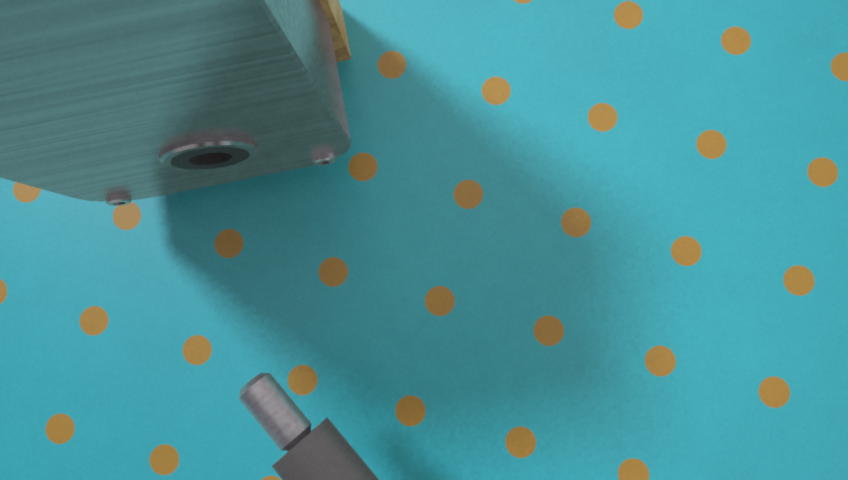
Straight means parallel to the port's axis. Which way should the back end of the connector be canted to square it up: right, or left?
It should be canted left.

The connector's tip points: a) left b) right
a

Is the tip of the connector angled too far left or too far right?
Too far left

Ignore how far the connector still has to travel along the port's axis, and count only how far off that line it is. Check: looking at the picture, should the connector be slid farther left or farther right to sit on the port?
Farther left

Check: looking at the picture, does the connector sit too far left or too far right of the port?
Too far right

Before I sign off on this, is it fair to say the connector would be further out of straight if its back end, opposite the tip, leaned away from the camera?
No
